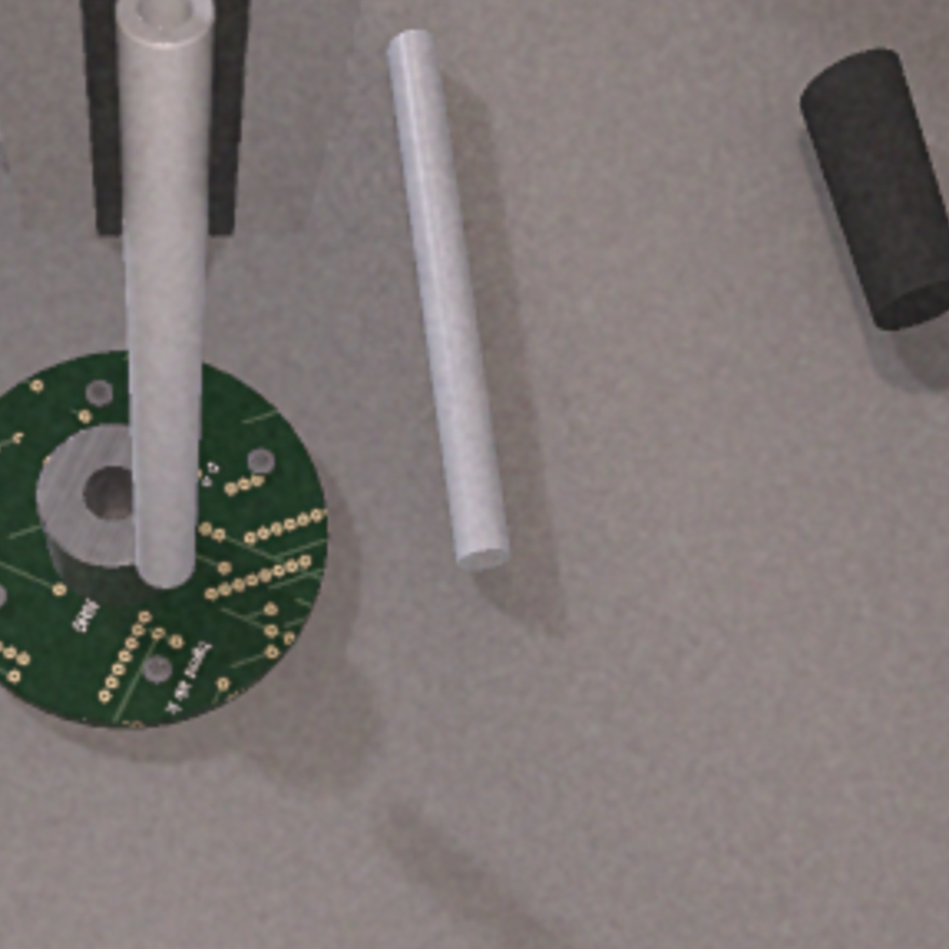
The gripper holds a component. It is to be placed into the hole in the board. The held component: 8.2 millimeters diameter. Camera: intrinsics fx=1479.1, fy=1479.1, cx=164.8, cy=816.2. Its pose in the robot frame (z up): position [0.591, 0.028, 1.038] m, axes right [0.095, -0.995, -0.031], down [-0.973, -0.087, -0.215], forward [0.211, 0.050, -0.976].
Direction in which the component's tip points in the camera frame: [0.00, 0.33, 0.94]
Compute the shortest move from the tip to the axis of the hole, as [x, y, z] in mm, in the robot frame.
[11.4, 8.8, 0.0]
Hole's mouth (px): (112, 493)
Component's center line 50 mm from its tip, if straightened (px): (151, 383)
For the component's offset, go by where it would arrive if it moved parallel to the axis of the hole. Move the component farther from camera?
Yes
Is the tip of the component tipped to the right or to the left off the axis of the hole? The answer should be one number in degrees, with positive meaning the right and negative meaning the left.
-2.5
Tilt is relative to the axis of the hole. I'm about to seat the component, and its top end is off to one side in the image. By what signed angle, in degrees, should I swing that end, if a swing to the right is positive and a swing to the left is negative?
-2.5°
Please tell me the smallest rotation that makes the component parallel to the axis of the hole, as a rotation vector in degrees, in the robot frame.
[-1, -7, 0]
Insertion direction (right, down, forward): [0.03, 0.22, 0.98]
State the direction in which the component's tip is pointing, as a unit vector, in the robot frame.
[-0.12, 0.02, -0.99]
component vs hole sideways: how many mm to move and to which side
6.2 mm, left
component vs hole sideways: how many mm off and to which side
6.2 mm, right
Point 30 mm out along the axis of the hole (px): (97, 390)
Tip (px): (165, 561)
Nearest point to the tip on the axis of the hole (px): (111, 481)
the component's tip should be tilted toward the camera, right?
no
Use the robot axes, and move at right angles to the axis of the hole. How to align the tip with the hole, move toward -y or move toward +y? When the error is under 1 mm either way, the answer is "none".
+y
